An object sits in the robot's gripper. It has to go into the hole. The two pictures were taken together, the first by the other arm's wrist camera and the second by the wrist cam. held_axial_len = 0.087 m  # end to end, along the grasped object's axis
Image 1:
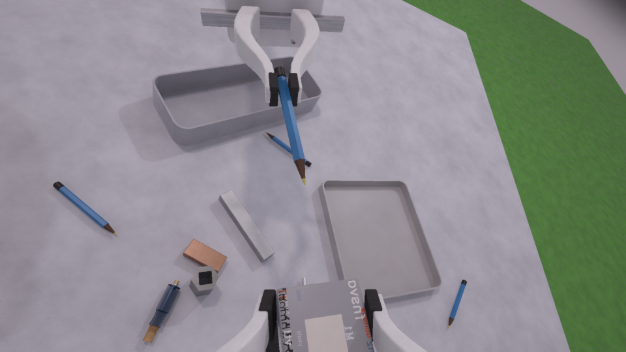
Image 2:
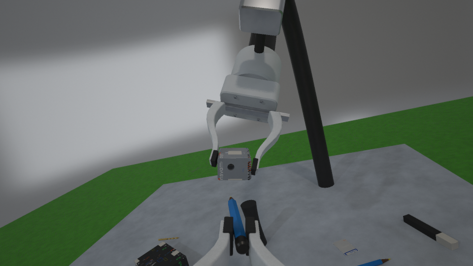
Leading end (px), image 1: (304, 184)
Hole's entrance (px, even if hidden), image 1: (324, 286)
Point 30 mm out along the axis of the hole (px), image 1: (314, 228)
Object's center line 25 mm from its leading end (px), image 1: (296, 147)
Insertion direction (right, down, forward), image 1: [0.15, 0.86, -0.48]
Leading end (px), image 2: (230, 196)
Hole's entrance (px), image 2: (230, 167)
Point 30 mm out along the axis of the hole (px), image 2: (230, 177)
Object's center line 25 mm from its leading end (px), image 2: (232, 206)
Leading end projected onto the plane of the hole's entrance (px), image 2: (231, 172)
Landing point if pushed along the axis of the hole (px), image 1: (321, 289)

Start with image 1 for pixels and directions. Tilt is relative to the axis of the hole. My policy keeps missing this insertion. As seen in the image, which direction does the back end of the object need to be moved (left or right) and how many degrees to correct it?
Right, 3 degrees

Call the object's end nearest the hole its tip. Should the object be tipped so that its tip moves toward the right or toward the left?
Its tip should move toward the left.

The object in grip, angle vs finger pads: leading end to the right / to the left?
Right

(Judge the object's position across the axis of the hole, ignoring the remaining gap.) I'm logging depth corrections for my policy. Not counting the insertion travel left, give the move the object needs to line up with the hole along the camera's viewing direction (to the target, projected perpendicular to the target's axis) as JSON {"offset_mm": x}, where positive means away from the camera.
{"offset_mm": -6.4}

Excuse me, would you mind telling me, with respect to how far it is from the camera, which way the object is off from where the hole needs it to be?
Too far from the camera

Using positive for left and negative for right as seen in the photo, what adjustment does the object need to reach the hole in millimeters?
-1.4 mm

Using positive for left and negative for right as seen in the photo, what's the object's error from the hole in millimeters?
+1.4 mm

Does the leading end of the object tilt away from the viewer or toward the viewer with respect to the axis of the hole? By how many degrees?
Away, 9 degrees

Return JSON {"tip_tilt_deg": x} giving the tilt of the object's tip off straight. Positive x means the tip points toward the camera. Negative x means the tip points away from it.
{"tip_tilt_deg": -9}
